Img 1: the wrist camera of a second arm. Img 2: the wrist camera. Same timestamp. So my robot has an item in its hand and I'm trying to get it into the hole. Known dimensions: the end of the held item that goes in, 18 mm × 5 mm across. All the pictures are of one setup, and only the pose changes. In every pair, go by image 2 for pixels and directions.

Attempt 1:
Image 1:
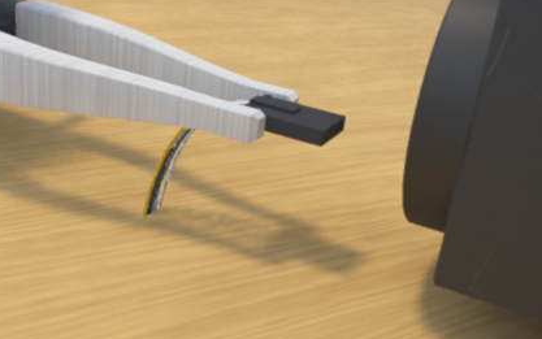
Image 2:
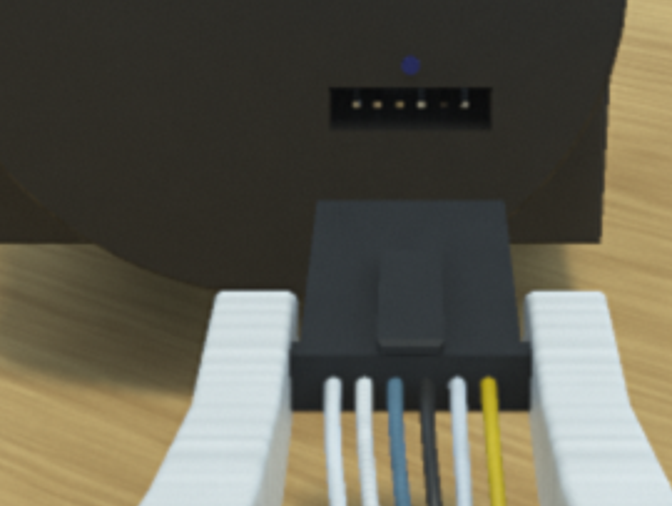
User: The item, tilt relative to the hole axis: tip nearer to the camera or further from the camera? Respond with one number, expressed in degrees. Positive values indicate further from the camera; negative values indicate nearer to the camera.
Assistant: 0

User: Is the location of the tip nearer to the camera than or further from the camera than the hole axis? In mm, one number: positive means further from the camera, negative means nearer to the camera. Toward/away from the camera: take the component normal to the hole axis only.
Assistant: 0.0

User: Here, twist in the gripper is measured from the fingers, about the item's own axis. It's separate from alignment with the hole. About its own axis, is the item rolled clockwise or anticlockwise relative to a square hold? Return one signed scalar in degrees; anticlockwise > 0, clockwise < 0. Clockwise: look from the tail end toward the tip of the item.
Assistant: 0

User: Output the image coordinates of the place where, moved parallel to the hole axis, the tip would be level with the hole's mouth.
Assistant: (410, 109)

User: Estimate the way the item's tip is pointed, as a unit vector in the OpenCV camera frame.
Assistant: [0.00, -0.41, 0.91]

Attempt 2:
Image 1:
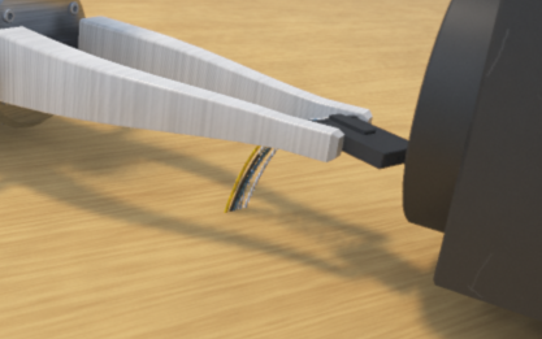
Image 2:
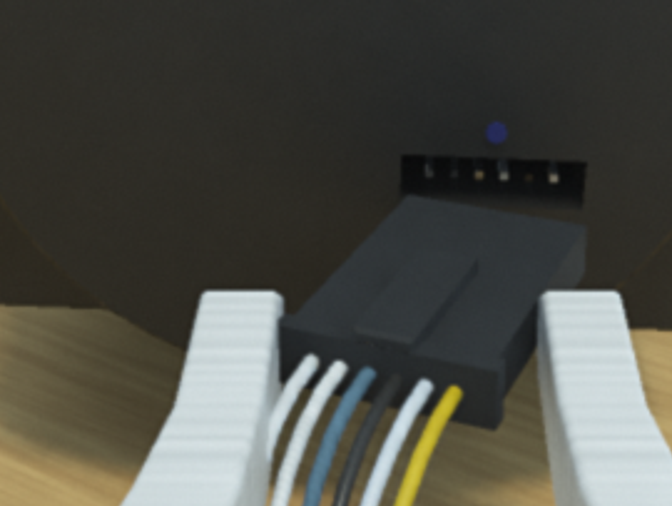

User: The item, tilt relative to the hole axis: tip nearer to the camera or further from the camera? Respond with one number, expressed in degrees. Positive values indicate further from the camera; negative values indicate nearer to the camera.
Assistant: +4

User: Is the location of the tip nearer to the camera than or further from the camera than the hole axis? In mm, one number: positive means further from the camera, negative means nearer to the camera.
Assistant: +2.4

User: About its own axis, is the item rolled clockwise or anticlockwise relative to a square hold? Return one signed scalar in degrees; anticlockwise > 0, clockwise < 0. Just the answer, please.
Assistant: 0

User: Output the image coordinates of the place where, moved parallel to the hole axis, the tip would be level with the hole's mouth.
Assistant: (493, 204)

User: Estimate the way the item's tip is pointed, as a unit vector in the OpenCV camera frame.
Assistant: [0.37, -0.36, 0.86]

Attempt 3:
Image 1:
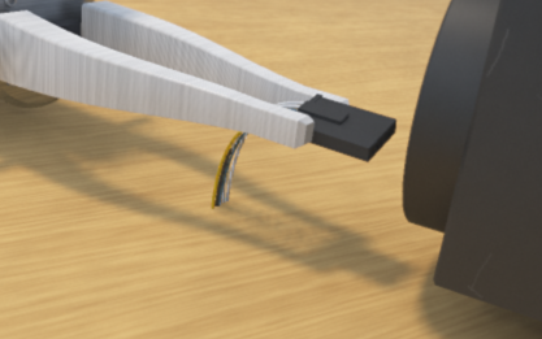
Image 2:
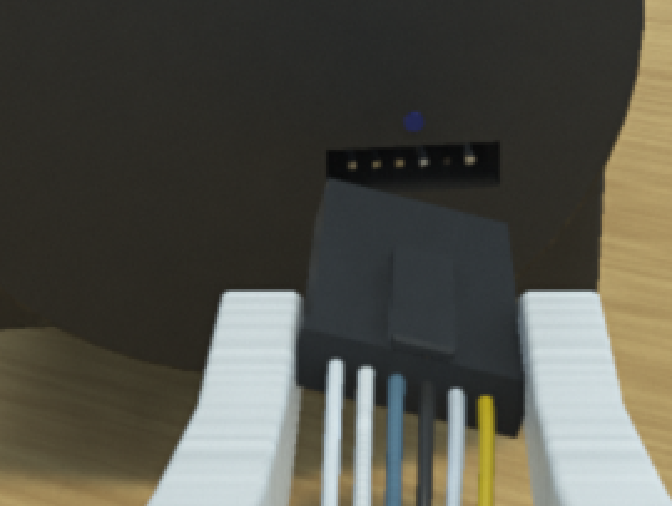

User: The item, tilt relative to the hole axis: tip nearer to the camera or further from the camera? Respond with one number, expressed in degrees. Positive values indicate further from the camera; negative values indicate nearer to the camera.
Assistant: +2

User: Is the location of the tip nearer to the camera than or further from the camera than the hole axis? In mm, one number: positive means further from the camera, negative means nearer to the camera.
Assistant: -0.9

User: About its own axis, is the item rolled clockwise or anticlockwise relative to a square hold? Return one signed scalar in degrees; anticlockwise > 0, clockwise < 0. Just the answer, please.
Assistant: -16

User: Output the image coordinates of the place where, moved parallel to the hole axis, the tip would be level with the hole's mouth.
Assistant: (396, 165)

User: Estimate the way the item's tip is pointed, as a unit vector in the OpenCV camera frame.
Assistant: [0.00, -0.41, 0.91]

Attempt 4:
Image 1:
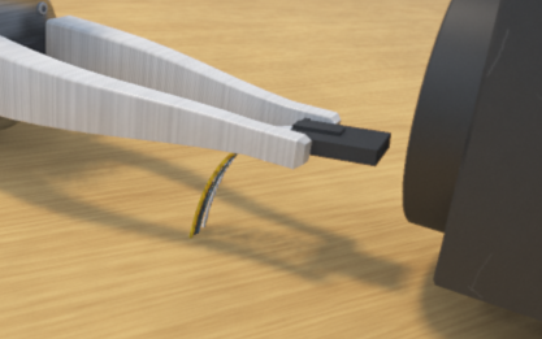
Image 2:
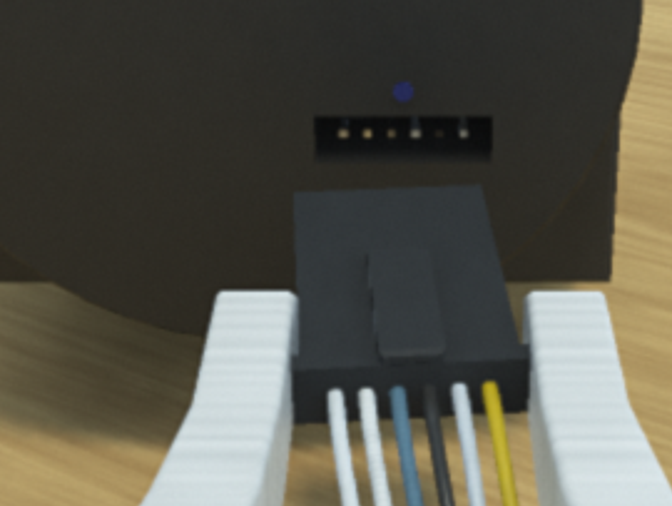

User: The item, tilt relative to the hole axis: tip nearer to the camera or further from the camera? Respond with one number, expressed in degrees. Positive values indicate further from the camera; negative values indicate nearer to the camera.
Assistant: -4

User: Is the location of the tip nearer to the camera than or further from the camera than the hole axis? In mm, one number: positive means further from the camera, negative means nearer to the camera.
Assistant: +2.0

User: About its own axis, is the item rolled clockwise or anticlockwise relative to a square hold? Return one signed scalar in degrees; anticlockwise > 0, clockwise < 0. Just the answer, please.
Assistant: 0

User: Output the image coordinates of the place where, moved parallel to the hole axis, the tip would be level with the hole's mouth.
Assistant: (388, 157)

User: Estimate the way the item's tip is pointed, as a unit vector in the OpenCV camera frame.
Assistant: [-0.09, -0.47, 0.88]
